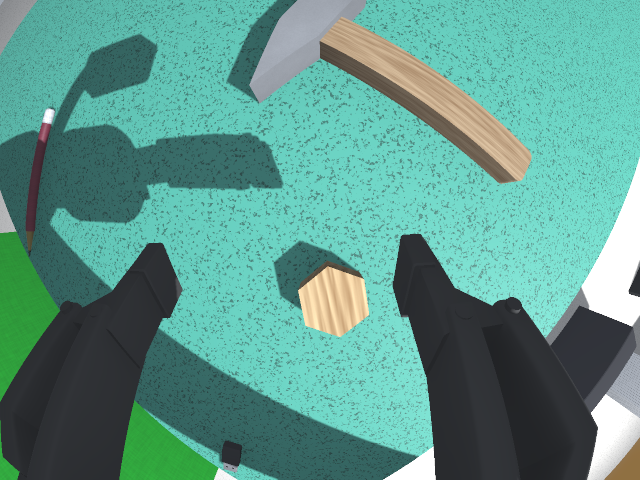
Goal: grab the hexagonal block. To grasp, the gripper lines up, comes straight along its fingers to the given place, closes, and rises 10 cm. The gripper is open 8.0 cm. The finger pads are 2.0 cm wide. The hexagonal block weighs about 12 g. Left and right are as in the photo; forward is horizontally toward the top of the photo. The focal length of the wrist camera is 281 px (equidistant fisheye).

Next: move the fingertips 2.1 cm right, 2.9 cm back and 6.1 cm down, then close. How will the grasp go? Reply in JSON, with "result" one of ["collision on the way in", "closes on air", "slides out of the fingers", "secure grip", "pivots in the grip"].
{"result": "secure grip"}

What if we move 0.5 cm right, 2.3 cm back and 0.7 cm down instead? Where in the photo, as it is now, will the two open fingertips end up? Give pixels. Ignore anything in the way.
(197, 319) and (399, 316)
